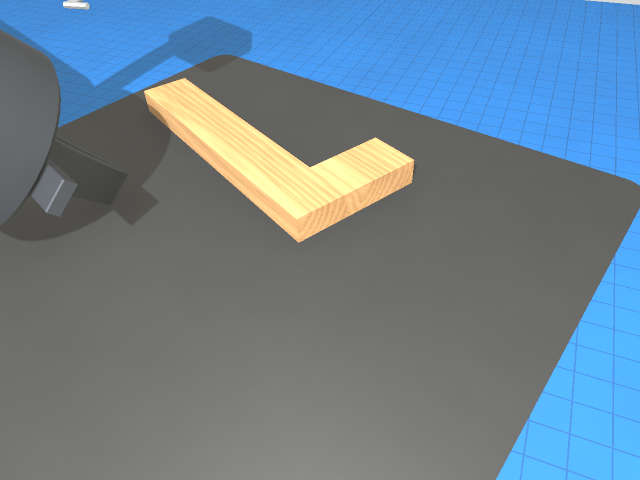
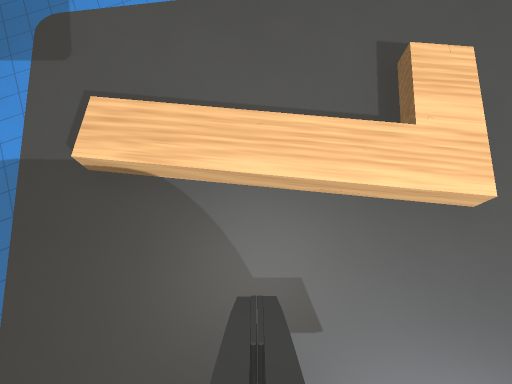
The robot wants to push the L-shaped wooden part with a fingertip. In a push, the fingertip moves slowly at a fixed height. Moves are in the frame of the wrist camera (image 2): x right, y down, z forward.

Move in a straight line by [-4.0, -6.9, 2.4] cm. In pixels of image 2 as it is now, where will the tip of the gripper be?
[160, 126]

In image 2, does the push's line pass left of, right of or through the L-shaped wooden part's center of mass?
Left of it

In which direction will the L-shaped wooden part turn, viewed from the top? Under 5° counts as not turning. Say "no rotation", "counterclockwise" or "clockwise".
clockwise

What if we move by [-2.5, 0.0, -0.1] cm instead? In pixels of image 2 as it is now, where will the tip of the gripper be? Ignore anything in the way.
[182, 316]
